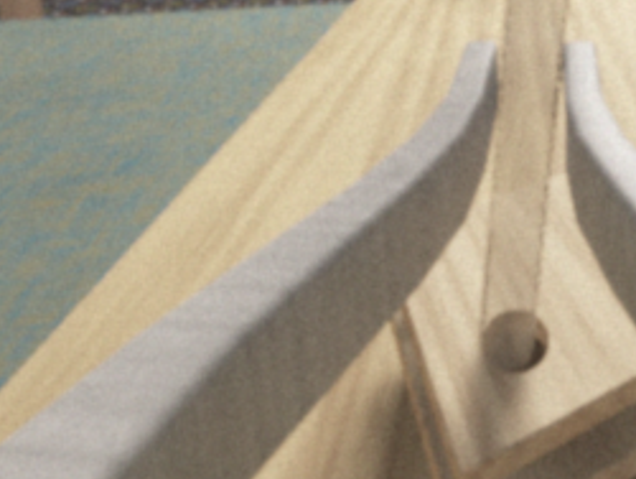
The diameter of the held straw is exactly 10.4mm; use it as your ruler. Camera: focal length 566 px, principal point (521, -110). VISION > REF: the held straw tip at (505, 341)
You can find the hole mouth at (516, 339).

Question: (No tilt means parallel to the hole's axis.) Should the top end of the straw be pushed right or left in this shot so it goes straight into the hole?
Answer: Left.
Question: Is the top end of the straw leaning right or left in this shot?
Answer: Right.
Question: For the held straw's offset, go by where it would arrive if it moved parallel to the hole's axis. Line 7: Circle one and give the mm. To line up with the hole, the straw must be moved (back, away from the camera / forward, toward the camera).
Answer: Back, away from the camera, 0.9 mm
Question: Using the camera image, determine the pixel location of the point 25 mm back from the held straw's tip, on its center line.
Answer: (516, 222)
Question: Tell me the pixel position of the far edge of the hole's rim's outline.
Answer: (515, 308)
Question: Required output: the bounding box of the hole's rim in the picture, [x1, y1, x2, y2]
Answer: [482, 309, 549, 373]
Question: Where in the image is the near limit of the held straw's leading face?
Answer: (505, 370)
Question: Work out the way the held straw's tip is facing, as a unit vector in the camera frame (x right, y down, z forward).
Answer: [-0.08, 0.98, 0.18]
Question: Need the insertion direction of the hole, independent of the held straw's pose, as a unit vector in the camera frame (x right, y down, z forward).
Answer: [0.00, 0.98, 0.18]
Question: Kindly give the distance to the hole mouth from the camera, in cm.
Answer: 13.4 cm
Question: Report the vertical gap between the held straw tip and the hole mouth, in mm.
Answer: 0.6
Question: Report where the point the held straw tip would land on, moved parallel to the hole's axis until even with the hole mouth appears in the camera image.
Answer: (505, 344)
